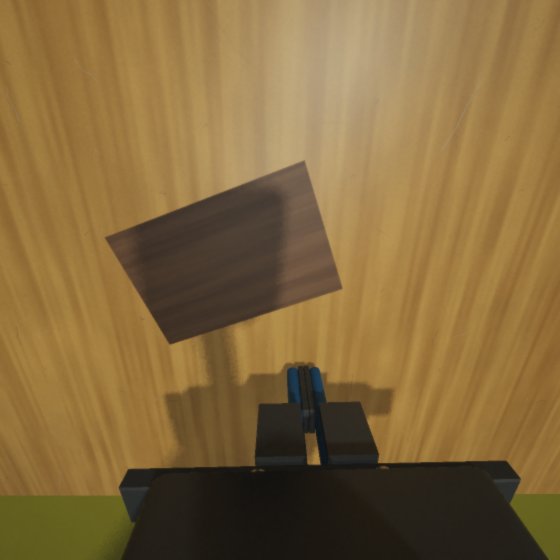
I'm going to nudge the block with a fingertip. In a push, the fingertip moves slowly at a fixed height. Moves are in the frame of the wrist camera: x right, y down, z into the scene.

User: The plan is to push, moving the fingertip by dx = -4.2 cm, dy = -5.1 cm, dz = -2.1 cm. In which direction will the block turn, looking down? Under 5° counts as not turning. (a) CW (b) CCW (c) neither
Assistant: a
